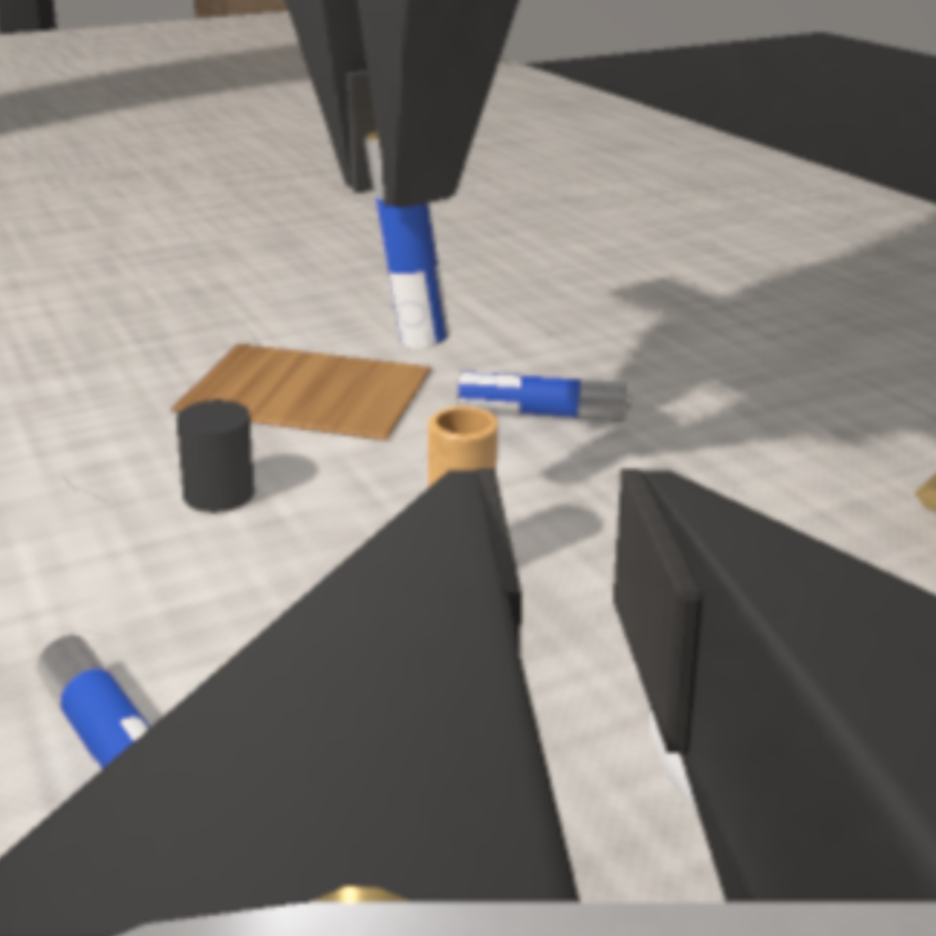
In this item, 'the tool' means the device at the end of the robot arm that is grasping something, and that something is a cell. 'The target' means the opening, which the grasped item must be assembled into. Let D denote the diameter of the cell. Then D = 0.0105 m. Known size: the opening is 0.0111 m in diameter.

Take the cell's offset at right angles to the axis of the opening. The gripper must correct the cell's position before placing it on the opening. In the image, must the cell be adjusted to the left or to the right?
To the right
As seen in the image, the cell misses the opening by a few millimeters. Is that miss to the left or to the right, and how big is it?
To the left, 7.9 mm
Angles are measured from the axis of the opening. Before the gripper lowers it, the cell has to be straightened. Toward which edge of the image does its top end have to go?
Right
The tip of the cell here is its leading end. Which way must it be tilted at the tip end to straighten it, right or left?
left
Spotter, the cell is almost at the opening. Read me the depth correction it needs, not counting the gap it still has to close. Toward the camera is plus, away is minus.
+13.8 mm
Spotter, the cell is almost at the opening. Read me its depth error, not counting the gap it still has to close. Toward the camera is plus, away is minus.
-13.8 mm
